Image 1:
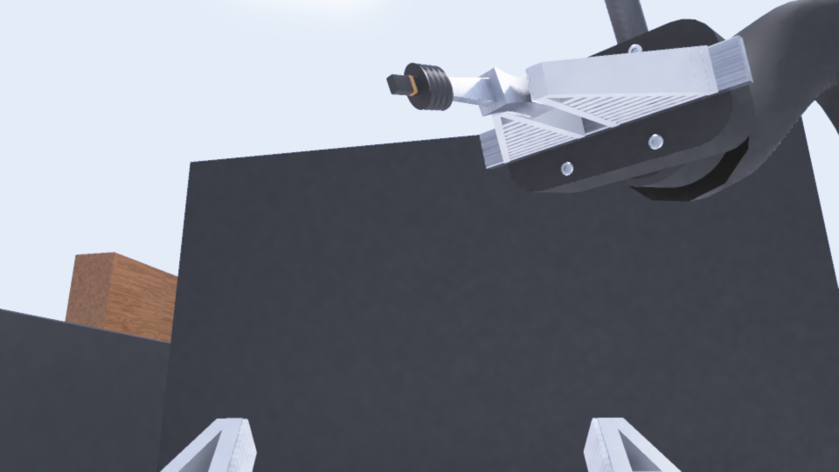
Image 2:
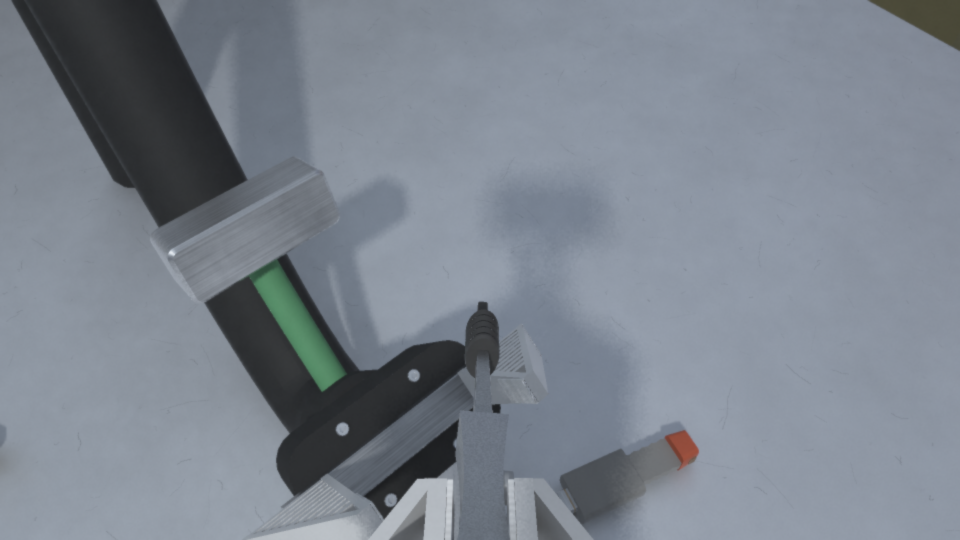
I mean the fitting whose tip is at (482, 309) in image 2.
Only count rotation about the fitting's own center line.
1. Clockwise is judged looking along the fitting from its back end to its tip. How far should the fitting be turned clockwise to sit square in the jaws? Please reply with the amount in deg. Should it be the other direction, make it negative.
-5
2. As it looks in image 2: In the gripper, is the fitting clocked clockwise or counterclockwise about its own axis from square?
Clockwise
